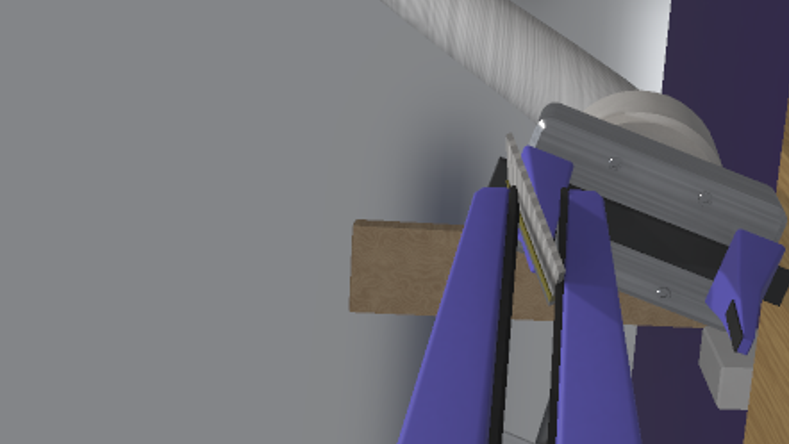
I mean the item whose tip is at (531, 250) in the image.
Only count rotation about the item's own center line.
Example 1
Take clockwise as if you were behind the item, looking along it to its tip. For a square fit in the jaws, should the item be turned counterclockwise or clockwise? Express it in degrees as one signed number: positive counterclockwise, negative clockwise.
-24
